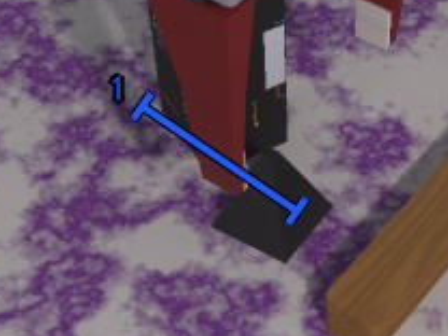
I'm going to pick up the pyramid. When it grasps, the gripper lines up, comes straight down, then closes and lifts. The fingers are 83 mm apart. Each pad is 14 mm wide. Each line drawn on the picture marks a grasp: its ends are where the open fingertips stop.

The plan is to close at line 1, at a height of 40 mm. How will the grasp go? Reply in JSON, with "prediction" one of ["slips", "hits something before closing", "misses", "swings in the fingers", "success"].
{"prediction": "misses"}
